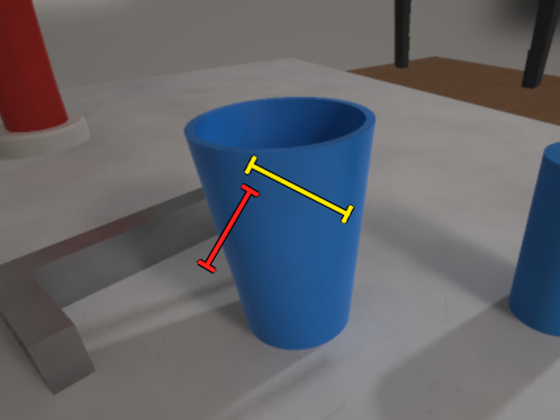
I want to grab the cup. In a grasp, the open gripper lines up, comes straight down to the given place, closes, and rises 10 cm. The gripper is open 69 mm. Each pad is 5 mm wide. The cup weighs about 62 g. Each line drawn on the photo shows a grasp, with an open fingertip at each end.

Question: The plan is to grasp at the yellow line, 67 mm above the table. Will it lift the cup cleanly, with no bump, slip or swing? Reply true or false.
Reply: false
